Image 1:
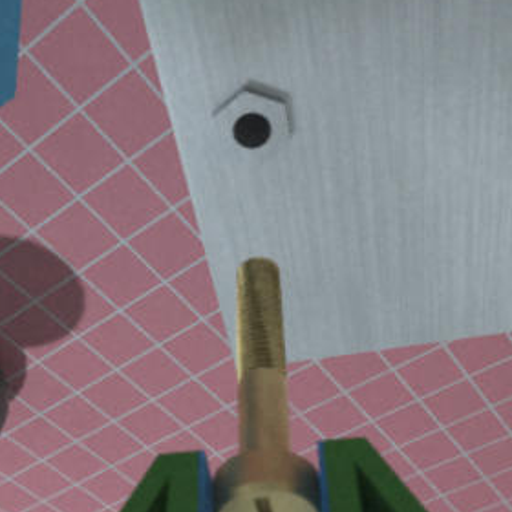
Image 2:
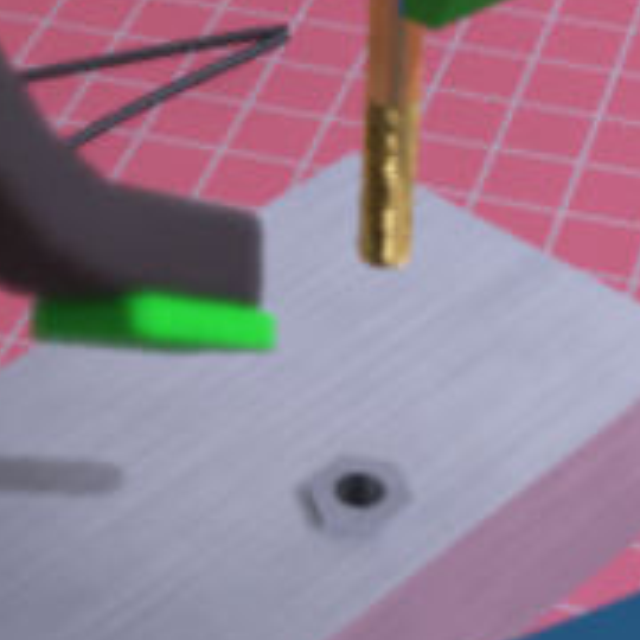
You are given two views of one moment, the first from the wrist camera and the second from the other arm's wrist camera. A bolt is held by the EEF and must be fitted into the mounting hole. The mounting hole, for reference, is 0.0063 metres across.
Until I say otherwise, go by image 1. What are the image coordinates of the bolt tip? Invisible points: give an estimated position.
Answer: [258, 273]

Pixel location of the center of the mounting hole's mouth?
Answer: [252, 130]

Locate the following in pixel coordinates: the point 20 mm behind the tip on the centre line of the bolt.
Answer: [262, 378]

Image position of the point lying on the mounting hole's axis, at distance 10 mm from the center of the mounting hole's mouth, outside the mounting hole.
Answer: [253, 164]

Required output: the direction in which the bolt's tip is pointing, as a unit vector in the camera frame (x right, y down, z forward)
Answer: [0.01, -0.74, 0.67]

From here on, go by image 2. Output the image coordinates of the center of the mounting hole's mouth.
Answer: [359, 490]

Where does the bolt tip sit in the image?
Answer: [383, 254]

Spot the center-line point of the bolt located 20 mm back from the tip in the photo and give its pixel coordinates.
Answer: [392, 100]

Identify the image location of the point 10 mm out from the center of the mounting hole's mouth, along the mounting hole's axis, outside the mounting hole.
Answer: [362, 427]

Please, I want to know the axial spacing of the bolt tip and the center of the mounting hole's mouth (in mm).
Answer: 34.1

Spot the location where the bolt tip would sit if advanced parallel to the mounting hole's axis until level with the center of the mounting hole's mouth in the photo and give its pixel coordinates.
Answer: [371, 482]

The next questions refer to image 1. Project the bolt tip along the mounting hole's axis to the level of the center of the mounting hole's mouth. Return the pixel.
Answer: [253, 142]

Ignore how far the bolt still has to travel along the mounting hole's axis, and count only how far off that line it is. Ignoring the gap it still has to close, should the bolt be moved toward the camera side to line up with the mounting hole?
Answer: Yes

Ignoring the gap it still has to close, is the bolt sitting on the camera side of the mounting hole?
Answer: No

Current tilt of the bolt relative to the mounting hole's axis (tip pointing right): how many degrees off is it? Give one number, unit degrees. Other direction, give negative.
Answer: 0.0
